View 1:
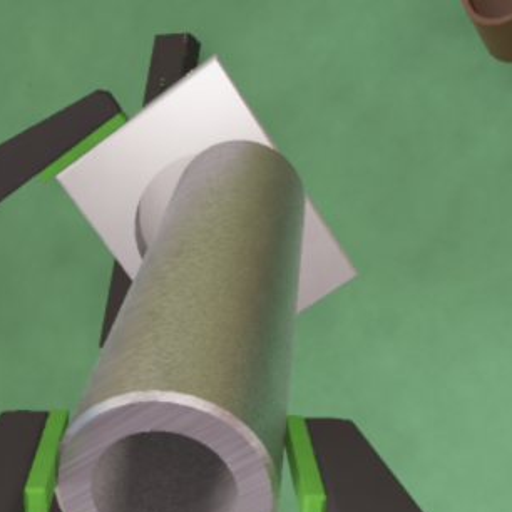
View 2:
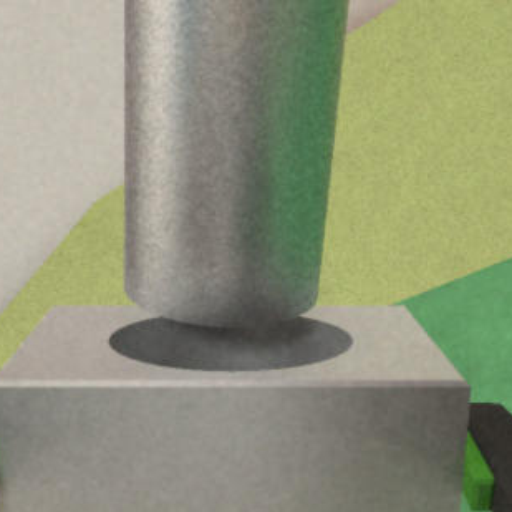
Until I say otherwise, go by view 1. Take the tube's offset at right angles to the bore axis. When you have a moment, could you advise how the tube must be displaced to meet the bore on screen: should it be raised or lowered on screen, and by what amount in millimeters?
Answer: Lowered, 6 mm

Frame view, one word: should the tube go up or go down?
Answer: down

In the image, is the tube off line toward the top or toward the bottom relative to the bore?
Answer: Toward the top

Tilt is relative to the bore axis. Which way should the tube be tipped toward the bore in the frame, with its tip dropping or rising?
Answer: dropping

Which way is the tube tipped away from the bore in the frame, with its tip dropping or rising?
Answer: rising

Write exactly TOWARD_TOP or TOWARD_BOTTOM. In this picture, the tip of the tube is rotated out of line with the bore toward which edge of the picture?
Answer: TOWARD_TOP

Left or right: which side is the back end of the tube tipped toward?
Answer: Left

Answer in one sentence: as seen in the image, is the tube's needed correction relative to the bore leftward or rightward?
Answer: Its needed correction is leftward.

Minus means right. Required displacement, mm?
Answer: 6 mm

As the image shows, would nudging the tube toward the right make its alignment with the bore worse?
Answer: Yes
